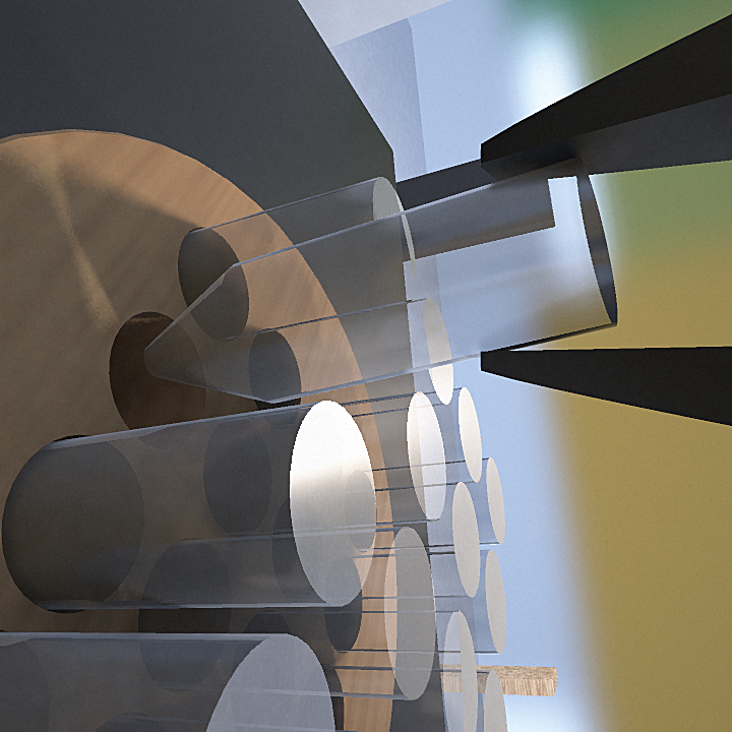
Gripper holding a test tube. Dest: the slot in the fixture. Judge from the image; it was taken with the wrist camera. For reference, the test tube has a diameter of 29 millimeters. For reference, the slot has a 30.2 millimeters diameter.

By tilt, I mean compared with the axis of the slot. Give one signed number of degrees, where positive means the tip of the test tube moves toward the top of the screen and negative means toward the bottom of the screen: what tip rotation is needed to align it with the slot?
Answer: 3
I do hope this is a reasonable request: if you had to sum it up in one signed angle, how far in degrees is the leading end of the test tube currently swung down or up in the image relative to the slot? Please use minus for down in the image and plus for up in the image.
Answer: -3°
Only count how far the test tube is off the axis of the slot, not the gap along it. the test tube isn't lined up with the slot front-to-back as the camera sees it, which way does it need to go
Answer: back, away from the camera
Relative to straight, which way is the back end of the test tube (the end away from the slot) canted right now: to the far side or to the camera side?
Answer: Far side
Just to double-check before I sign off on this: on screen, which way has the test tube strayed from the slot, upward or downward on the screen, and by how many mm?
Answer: Upward, 4.3 mm
